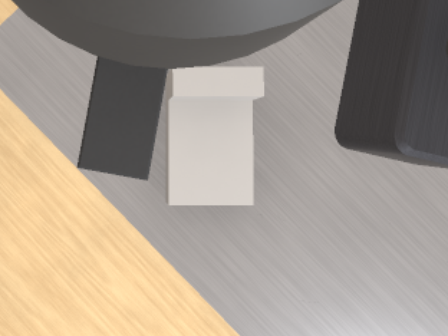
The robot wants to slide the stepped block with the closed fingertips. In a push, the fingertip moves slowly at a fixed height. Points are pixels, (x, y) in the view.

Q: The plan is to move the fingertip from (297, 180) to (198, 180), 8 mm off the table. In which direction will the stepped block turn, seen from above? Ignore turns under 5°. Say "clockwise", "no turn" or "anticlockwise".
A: clockwise
